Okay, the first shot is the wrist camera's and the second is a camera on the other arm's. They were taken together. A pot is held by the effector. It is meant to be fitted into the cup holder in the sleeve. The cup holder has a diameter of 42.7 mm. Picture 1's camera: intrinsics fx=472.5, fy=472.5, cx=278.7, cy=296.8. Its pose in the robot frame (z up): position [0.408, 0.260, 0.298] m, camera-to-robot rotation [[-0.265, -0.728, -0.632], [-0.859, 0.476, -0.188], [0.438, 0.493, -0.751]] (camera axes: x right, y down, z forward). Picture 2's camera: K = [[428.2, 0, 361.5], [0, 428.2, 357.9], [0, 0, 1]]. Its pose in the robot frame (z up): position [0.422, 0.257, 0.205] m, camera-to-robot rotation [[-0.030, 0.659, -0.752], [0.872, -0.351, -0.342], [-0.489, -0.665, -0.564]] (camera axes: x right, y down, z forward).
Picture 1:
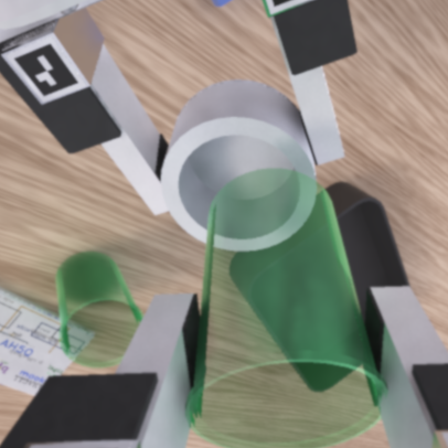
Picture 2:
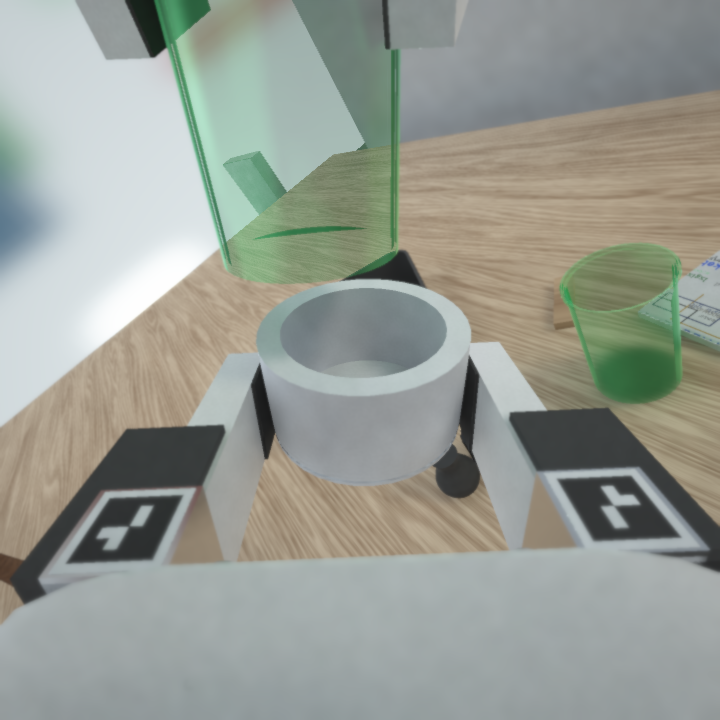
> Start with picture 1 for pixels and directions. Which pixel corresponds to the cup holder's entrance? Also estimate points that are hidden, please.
[239, 191]

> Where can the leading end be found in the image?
[271, 221]

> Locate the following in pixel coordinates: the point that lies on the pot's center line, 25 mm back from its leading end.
[276, 278]

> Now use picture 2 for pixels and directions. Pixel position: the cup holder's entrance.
[363, 326]

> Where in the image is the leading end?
[312, 251]

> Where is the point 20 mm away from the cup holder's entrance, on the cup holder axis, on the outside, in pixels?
[360, 252]

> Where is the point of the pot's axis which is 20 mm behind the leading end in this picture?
[300, 158]

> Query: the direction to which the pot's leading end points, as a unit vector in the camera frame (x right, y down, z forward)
[0.06, 0.85, 0.52]

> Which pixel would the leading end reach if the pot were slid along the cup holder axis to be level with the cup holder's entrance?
[319, 324]

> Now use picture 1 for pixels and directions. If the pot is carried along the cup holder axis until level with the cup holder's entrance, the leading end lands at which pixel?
[271, 187]

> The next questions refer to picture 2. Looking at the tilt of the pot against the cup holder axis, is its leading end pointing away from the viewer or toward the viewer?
toward

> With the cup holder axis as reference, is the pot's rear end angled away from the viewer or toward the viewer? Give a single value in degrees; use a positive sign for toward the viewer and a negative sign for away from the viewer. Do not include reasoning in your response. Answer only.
-5

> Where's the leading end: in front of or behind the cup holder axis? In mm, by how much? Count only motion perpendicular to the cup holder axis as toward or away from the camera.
2 mm behind

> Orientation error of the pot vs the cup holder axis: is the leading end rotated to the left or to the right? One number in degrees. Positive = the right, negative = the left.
1

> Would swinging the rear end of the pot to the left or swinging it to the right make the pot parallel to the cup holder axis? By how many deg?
1 degree right
